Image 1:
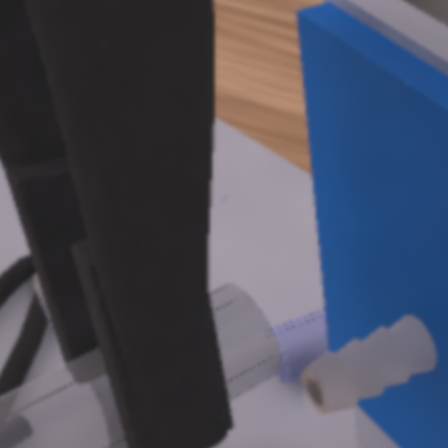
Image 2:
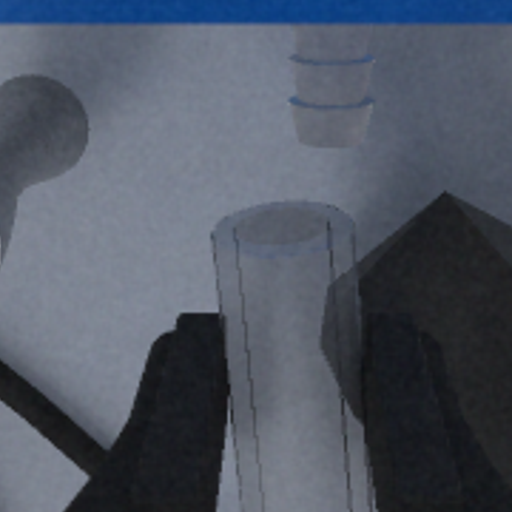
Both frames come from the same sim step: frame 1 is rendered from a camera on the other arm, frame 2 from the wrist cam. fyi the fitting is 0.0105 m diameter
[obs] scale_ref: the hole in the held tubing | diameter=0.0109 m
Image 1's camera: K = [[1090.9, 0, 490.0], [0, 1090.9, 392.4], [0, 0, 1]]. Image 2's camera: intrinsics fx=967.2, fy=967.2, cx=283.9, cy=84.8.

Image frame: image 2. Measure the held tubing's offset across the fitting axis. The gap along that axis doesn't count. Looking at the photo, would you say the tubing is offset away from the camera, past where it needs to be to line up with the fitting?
No

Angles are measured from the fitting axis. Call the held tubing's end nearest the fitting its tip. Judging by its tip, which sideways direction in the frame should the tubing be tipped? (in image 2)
Right

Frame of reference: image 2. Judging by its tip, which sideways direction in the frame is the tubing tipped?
Left

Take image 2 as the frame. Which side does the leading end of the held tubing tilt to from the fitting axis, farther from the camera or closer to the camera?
Closer

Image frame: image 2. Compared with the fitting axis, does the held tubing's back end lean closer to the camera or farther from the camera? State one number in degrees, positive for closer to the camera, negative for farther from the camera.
-2
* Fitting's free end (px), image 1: [314, 391]
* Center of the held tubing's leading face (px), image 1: [251, 329]
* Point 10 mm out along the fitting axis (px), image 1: [261, 416]
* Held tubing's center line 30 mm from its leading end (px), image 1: [78, 421]
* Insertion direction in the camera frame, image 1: [0.78, -0.41, 0.47]
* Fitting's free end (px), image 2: [330, 139]
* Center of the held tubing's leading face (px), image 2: [282, 225]
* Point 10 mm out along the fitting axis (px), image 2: [330, 216]
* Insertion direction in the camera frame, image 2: [0.00, -0.98, -0.20]
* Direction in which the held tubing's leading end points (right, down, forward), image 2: [-0.08, -0.97, -0.24]
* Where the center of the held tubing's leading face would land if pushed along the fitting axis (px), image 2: [281, 169]
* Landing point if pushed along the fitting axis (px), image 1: [288, 313]

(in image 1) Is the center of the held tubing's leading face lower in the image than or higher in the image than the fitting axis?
Higher
